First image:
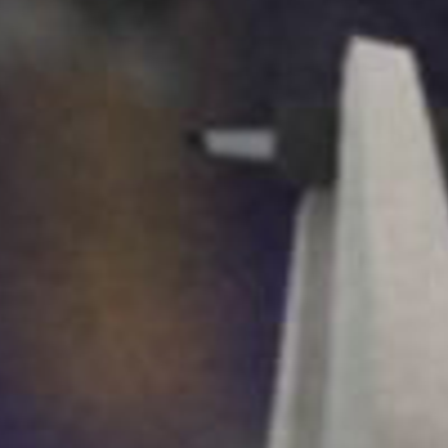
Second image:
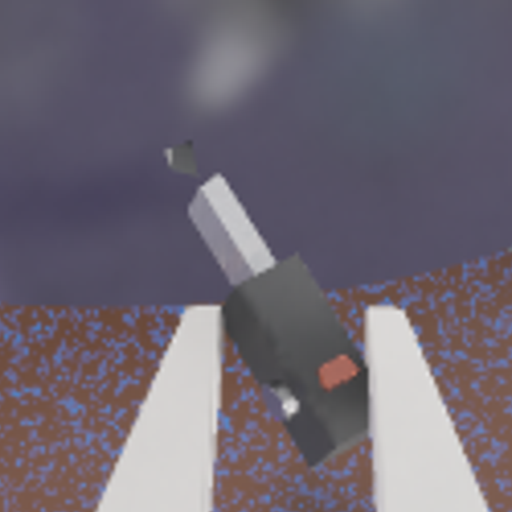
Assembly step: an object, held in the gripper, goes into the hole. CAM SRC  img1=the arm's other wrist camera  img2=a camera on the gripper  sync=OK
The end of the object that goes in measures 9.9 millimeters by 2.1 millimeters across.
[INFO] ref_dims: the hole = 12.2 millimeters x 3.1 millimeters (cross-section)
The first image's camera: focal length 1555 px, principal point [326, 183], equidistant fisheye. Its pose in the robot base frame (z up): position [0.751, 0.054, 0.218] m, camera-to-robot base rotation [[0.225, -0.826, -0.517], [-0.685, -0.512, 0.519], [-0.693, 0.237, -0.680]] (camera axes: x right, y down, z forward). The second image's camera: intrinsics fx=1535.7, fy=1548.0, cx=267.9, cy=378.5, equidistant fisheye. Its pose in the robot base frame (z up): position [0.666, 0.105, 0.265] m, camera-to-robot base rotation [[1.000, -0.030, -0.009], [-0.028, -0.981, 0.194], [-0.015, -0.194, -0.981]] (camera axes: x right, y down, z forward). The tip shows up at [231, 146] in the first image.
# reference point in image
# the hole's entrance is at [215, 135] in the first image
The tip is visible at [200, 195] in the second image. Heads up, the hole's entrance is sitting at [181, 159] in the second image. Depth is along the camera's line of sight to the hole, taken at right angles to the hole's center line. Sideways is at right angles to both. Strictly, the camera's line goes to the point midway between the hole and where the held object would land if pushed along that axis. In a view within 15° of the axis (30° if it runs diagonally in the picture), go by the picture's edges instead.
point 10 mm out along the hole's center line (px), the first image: [270, 177]
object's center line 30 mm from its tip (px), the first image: [427, 148]
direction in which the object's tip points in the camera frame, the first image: [-0.73, -0.02, 0.68]
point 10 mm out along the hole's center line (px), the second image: [181, 242]
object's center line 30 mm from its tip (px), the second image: [341, 422]
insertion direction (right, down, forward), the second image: [-0.02, -0.98, 0.19]
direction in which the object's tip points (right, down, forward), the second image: [-0.52, -0.84, 0.14]
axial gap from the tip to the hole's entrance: 5.4 mm
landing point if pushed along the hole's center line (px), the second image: [200, 150]
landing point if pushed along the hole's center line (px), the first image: [202, 123]
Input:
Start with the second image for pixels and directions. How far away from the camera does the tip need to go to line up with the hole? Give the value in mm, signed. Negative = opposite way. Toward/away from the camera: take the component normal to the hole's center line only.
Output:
3.0
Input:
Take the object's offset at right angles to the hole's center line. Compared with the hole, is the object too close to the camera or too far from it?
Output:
Too close
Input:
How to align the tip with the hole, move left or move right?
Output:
left
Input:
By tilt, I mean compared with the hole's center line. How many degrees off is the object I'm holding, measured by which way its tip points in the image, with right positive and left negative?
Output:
-30°
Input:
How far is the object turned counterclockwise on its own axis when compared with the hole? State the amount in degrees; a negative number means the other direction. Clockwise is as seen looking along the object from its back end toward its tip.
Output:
-20
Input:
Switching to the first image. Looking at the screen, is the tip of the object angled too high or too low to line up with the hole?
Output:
Too low
